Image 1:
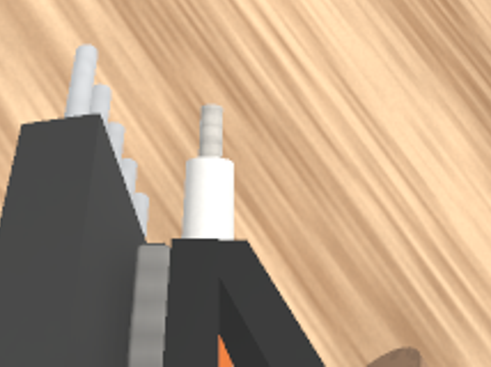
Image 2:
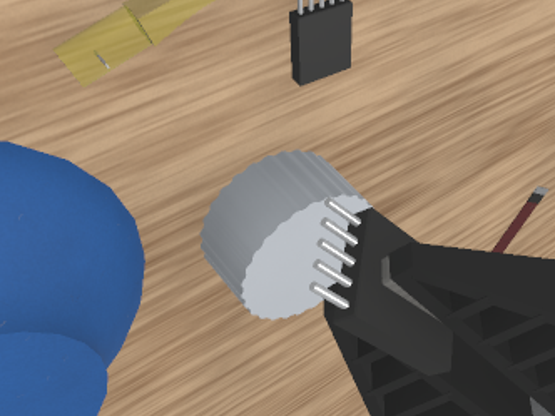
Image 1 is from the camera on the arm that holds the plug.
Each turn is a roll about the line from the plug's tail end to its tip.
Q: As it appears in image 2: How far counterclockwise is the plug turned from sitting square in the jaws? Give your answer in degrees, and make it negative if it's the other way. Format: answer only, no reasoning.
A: -11
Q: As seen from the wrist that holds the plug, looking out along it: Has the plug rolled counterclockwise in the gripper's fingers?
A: Yes
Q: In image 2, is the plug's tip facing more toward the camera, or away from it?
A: Toward
